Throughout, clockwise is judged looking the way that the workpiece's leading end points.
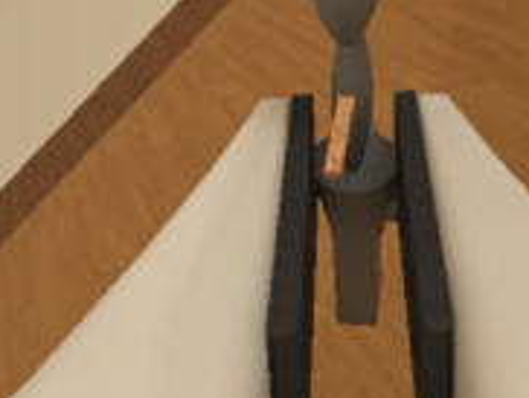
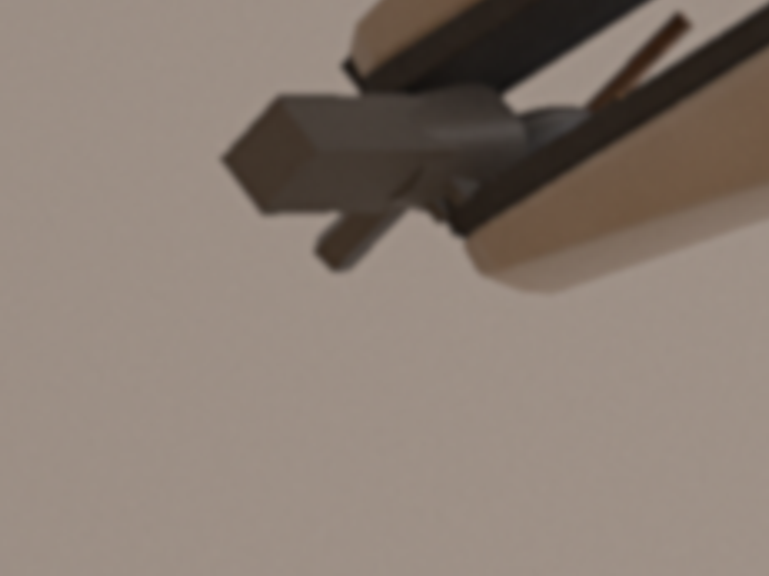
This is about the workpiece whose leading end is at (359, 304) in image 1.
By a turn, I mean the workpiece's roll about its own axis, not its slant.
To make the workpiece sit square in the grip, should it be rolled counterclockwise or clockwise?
Counterclockwise
